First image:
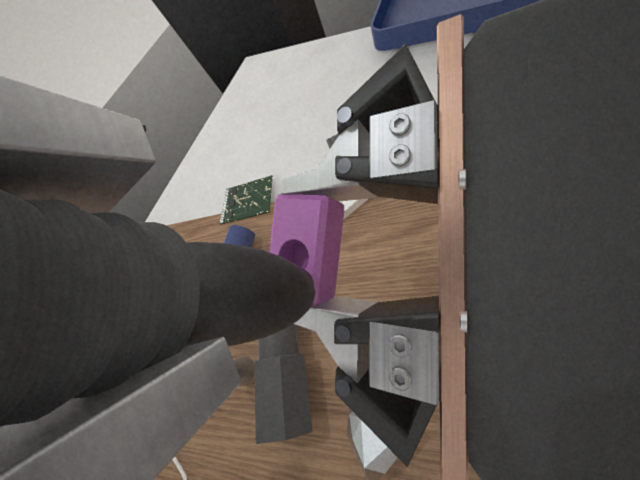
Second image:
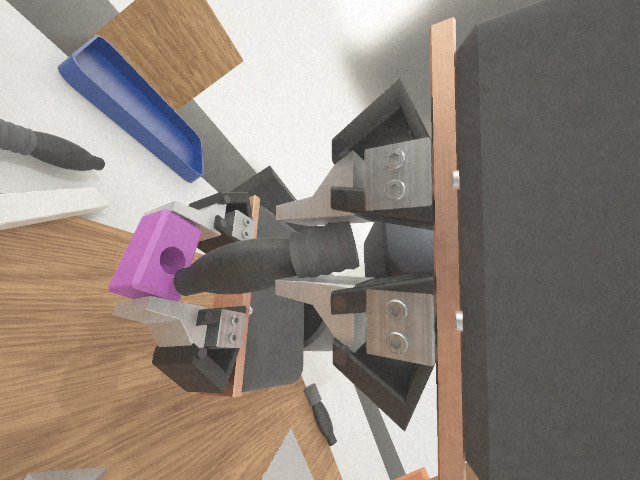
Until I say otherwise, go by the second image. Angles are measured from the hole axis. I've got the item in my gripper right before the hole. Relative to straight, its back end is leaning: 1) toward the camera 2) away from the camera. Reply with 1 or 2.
2

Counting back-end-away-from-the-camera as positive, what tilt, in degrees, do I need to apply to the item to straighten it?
-11 degrees

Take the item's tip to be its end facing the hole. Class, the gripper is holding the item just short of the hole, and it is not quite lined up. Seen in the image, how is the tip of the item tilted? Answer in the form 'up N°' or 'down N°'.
down 2°

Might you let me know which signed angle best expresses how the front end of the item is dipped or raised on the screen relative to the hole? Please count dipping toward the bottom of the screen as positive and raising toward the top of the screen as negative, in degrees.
+2°

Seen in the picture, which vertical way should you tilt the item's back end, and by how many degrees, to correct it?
Down, 2°

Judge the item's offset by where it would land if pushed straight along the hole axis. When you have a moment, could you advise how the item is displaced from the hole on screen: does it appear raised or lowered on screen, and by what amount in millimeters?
Lowered, 9.7 mm

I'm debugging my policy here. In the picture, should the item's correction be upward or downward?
Upward

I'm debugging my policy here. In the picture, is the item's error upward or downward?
Downward
